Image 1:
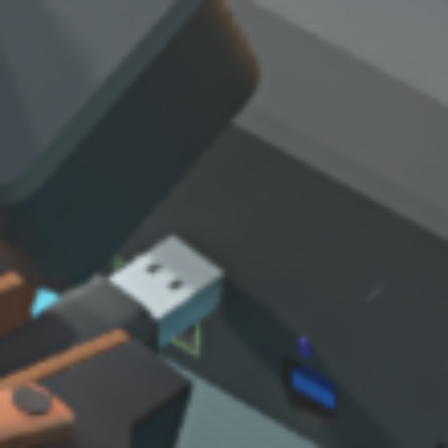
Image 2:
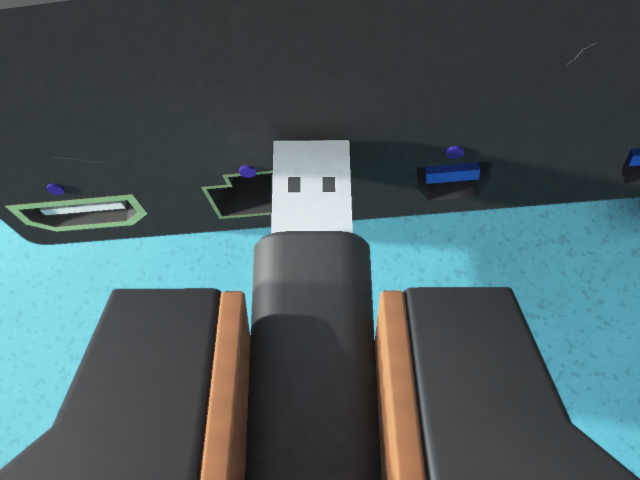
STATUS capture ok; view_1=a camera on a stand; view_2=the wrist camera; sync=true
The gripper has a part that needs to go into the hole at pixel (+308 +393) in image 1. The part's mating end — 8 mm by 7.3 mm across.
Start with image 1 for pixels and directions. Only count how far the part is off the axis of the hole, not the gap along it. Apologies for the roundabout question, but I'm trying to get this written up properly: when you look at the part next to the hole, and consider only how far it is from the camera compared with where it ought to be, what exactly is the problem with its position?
It's too far from the camera
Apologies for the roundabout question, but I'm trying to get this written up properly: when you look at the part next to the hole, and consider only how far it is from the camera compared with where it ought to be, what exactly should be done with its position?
Move it closer to the camera
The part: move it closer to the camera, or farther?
Closer
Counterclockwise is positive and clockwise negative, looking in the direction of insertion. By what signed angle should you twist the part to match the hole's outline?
+9.0°
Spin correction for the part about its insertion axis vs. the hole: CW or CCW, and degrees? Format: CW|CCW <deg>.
CCW 9.0
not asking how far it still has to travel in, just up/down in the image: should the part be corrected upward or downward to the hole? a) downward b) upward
a
